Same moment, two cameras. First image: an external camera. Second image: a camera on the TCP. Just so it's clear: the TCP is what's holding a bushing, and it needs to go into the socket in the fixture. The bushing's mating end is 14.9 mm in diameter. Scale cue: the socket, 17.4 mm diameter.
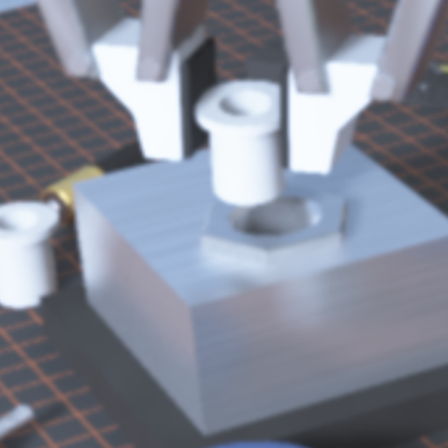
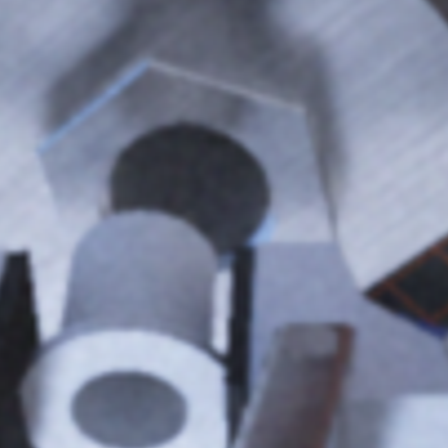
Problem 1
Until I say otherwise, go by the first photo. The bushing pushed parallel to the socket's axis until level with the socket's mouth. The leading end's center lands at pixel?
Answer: (253, 220)

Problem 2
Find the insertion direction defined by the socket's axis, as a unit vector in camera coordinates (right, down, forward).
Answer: [0.08, 0.88, 0.46]

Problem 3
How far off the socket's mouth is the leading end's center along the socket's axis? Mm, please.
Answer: 8.0 mm

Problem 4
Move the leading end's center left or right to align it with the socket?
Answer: Right

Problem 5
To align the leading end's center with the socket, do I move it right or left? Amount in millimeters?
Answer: Right, 4.6 mm

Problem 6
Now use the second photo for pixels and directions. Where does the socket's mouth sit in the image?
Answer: (188, 200)

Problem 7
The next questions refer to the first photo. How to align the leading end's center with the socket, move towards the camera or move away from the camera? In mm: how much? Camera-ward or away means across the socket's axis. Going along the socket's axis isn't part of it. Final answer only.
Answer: Away, 1.5 mm

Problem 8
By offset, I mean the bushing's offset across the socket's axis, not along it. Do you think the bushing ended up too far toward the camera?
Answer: Yes

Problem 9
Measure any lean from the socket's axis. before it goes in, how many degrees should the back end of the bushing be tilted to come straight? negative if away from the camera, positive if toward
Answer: -5°

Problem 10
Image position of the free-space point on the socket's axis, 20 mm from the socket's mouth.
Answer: (266, 128)

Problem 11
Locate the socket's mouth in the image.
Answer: (274, 215)

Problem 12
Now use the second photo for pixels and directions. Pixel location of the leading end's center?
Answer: (144, 268)

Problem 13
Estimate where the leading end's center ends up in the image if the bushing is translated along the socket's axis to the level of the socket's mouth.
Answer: (154, 222)

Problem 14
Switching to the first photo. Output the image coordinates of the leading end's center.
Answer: (249, 186)

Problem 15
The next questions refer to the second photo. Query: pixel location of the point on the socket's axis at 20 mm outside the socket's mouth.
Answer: (164, 322)

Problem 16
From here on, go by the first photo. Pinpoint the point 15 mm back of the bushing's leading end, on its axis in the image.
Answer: (246, 122)
